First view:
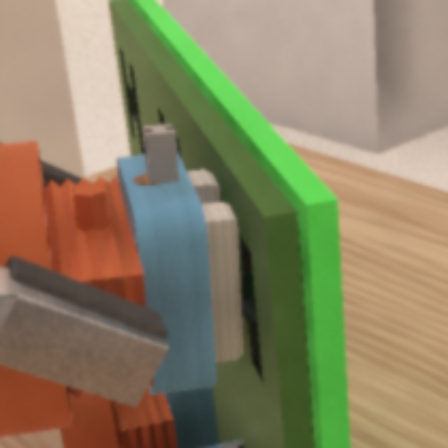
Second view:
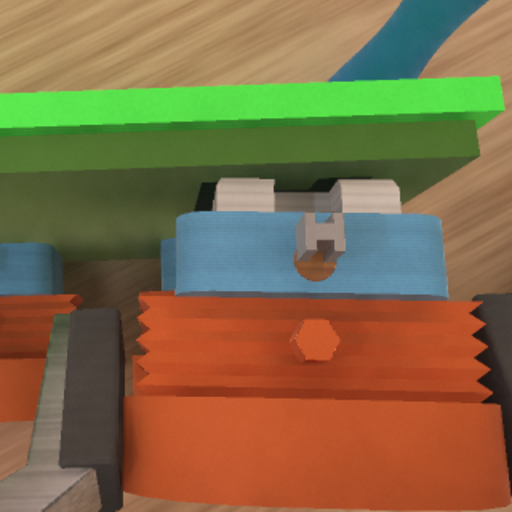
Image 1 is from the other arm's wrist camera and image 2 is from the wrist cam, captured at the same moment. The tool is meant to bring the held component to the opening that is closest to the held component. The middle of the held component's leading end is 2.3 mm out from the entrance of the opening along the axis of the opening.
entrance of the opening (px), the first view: (239, 288)
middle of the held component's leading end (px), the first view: (227, 261)
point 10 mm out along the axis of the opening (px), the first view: (191, 298)
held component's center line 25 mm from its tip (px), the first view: (99, 275)
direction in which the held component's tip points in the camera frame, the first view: [0.97, -0.12, 0.20]
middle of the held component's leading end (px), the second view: (294, 199)
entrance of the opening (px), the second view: (275, 196)
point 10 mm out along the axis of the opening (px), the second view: (279, 250)
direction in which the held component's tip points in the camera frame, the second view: [0.02, -0.95, 0.32]
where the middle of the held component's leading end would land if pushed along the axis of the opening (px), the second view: (293, 187)
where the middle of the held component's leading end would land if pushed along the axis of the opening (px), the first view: (238, 259)

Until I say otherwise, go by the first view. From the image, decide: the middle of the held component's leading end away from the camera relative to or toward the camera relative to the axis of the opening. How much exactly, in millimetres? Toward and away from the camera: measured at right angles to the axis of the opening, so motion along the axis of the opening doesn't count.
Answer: toward, 5.3 mm

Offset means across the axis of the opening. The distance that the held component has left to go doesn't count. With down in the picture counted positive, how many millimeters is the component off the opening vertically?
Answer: -5.9 mm

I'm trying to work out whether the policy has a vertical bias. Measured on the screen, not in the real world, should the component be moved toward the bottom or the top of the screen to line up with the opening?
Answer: Bottom

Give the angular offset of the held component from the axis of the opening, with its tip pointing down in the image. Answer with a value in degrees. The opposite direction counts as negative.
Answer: 4.1

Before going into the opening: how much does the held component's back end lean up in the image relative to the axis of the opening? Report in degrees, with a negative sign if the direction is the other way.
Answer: 4.1

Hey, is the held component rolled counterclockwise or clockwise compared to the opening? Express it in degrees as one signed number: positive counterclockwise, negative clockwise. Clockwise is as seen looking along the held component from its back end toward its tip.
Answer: 1.5

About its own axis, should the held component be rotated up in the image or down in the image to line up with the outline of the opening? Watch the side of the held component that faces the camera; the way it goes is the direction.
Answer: down

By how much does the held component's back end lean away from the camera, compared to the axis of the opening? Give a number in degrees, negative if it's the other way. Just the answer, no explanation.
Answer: 1.5

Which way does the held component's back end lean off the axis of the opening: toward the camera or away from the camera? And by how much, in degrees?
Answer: away, 1.5°

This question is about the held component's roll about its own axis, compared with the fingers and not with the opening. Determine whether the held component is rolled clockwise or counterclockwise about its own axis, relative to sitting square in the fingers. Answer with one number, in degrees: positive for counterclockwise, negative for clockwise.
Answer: -0.1
